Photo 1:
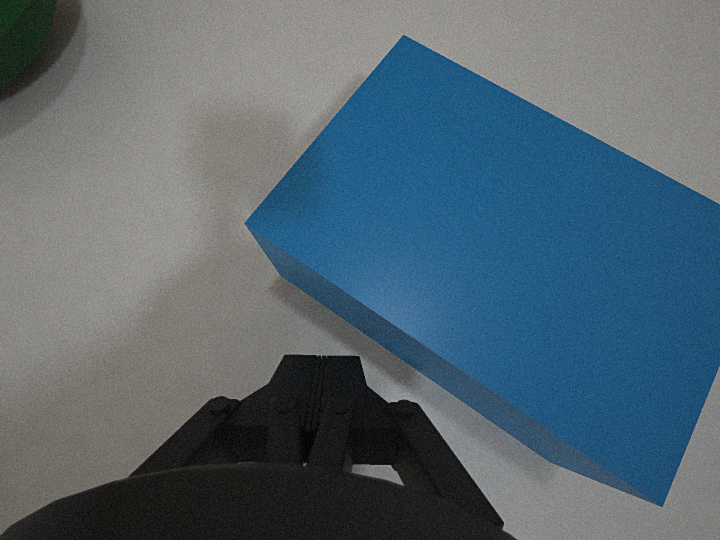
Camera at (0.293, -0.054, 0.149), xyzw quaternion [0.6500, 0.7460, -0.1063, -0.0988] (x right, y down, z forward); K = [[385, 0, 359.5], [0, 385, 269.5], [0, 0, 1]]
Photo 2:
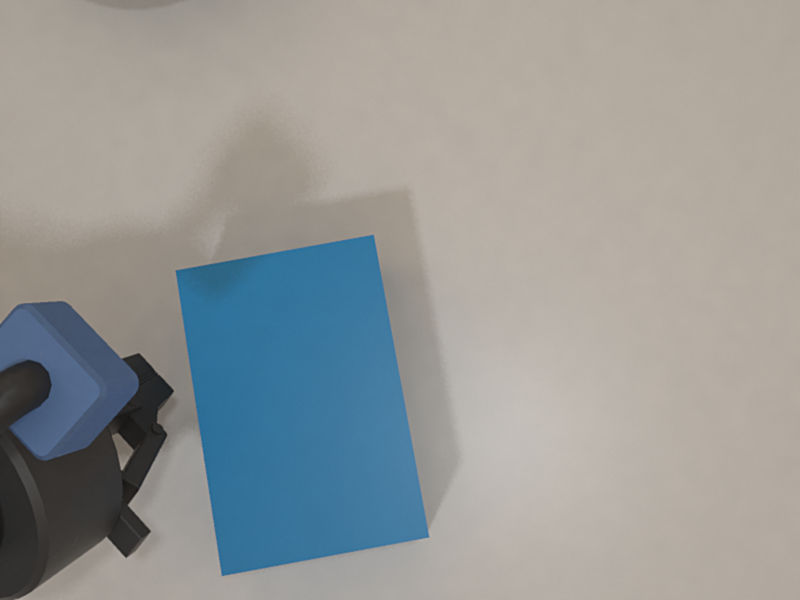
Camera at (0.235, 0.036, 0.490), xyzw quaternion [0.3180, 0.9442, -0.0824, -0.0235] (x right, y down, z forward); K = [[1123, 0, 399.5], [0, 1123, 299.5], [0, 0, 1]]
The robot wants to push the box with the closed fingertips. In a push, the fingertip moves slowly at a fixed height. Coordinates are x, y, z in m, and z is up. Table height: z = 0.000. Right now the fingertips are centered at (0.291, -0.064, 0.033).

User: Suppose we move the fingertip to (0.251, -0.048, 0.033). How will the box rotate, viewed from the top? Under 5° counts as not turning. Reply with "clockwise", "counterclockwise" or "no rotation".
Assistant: clockwise

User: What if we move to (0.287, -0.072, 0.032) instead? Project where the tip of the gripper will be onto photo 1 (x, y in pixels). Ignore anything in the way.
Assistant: (299, 353)

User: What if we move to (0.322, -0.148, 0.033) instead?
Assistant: (3, 445)
